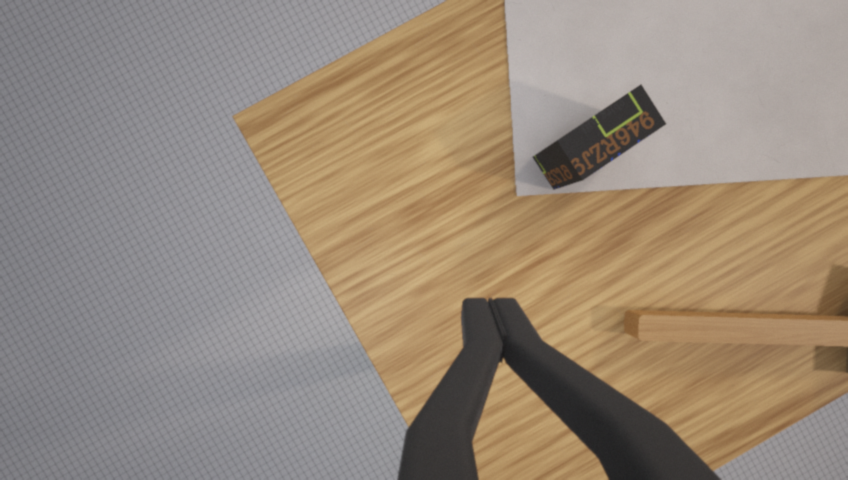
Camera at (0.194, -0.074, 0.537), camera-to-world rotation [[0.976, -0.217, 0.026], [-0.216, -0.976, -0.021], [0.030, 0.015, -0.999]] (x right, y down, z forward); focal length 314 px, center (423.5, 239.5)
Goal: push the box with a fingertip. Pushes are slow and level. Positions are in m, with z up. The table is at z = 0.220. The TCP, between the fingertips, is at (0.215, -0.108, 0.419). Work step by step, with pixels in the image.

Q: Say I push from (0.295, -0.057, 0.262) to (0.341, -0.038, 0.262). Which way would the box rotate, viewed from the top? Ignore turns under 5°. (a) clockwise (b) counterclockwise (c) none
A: Center of mass: (593, 142)
Path: (522, 192) to (567, 160)
Looking along the push, its line passes 0.001 m left of the center of mass.
That leaves almost no lever to turn it.
Answer: c
